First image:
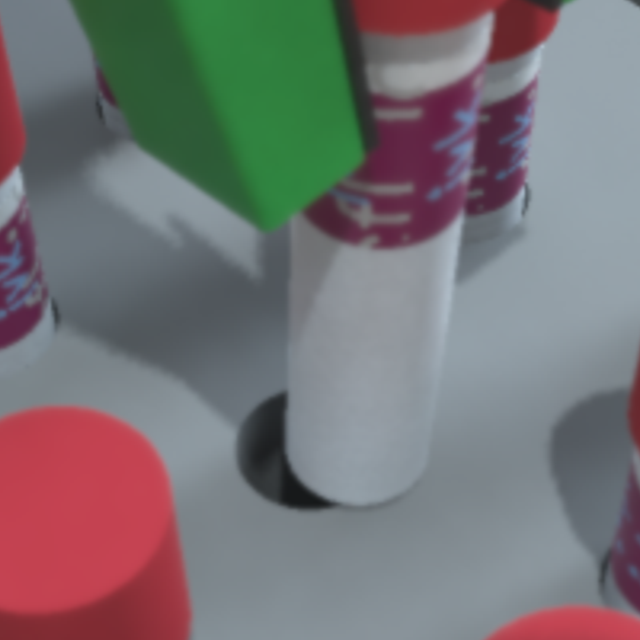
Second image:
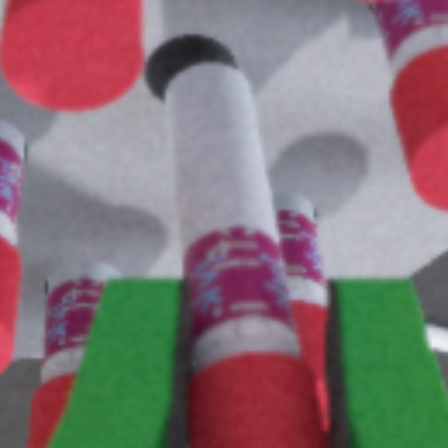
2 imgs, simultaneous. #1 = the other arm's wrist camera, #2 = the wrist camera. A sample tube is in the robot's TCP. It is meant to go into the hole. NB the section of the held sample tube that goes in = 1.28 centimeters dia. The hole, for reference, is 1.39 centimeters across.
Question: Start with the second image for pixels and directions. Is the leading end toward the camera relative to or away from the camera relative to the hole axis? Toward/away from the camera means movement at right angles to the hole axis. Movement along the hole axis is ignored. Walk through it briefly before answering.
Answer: The second image: leading end at (207,92), hole at (190,72)
The first image: leading end at (356,452), hole at (310,447)
Let g be the gap along the axis, d the offset away from the second image's camera, and s the offset to the right in the second image
s ≈ 2.3 mm
In the second image it looks 3.1 mm out along the axis: 0.61 g + 0.79 d - 0.01 s = 3.1
In the first image it looks -0.7 mm out along the axis: 0.59 g - 0.6 d + 0.54 s = -0.7
Solving: g = 0.4 mm, d = 3.6 mm
Answer: away
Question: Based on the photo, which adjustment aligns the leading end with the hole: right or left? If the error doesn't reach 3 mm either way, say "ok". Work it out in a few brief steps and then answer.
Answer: Leading end at (207,92), hole at (190,72)
Gap along the axis ≈ 0.5 mm
Pushed straight in, it lands at (207,90)
Its miss has a component of 15.2 px right
Scale that way ≈ 6.7 px/mm
Offset = 15.2 / 6.7 = 2.3 mm
Answer: ok
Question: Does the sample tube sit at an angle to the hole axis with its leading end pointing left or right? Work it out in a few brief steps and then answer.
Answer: Leading end at (207,92)
50 mm back along its center line: (247,365)
If it were straight, that would be at (229,358)
The difference has a component of 17.9 px right
At about 8.5 px/mm, that's 17.9 / 8.5 = 2.1 mm
Its rear end leans asin(2.1 / 50) = 2° that way, so its leading end points left
Answer: left
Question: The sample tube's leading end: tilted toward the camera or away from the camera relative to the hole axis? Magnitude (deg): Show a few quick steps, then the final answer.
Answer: If it were straight, the sample tube would be seen about 39° from end-on
It's seen about 41° from end-on
Its rear end leans 41 - 39 = 2° away from the camera, so its leading end points toward the camera
Answer: toward, 2°
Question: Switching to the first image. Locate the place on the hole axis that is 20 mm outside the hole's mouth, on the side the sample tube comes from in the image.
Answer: (304,303)
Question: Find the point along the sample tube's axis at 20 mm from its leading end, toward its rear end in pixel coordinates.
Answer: (369,307)
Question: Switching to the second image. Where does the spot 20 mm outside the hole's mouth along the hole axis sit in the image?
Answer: (196,162)
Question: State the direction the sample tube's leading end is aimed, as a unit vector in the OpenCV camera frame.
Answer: [-0.13, -0.63, 0.77]
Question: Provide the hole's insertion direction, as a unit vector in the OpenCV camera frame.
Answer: [-0.08, -0.61, 0.79]
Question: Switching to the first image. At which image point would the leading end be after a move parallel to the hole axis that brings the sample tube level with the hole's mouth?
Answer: (356,455)
